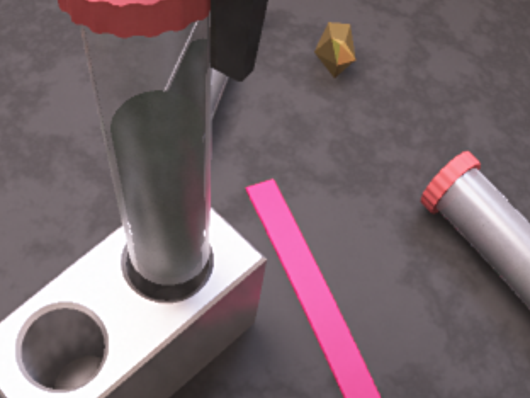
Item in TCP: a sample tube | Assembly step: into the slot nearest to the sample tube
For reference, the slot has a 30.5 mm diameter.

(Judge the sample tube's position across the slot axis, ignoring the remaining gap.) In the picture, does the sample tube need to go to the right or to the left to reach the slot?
It needs to go to the left.
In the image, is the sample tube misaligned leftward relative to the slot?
No
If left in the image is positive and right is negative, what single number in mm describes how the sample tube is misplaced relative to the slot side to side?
-1.3 mm
